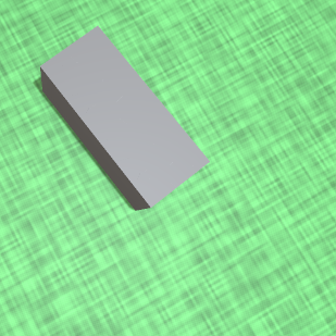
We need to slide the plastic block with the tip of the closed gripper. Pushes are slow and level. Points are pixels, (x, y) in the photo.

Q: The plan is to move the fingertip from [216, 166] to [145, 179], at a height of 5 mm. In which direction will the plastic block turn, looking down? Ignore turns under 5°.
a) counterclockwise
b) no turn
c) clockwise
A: c
